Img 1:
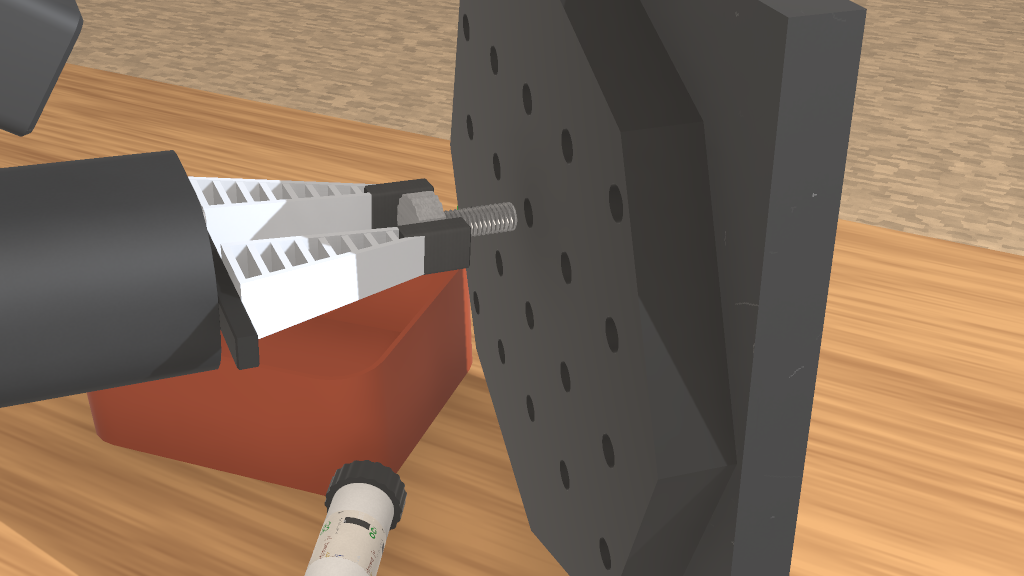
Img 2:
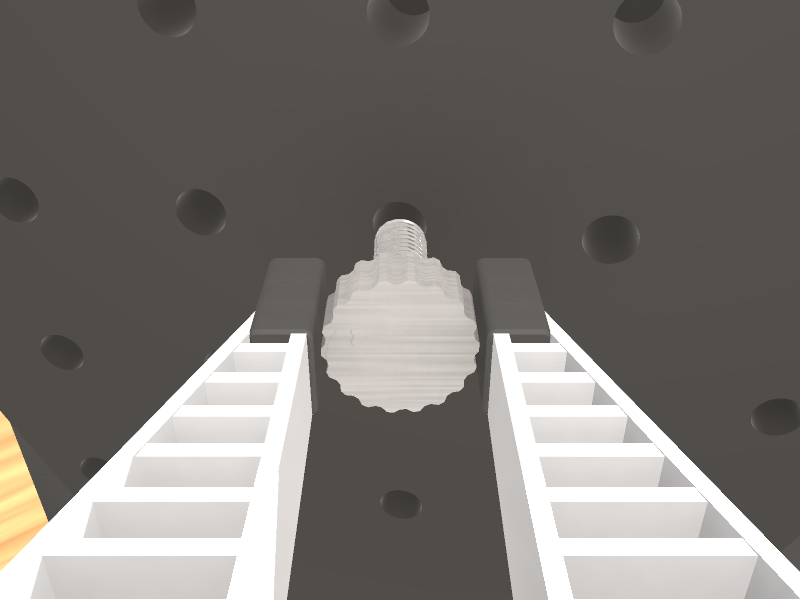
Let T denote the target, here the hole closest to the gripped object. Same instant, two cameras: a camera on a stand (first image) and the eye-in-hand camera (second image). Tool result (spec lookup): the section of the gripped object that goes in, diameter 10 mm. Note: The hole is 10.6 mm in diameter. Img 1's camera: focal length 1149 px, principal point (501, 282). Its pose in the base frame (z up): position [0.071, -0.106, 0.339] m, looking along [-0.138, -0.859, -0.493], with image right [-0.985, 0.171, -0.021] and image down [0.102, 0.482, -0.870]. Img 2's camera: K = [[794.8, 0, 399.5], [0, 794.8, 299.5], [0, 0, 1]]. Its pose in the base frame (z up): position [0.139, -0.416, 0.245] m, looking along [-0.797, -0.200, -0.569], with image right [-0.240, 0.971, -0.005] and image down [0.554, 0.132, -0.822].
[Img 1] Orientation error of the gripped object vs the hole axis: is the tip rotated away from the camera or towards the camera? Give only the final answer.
away
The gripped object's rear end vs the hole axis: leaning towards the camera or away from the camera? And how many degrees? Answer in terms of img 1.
towards, 9 degrees
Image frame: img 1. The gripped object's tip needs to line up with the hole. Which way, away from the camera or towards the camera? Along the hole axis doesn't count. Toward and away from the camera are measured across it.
away
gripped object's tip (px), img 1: (511, 216)
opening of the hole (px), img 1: (528, 212)
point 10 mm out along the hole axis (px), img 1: (499, 216)
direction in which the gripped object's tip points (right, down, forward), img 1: [0.91, -0.15, 0.38]
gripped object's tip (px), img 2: (400, 241)
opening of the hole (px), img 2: (399, 226)
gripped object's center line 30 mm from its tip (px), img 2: (400, 326)
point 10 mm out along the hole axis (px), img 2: (391, 252)
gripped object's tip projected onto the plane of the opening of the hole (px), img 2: (404, 225)
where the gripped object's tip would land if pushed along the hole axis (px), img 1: (529, 213)
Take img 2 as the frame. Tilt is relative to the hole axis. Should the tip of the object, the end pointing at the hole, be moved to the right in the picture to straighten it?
Yes
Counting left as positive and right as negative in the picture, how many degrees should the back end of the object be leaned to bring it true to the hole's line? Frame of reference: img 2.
7°
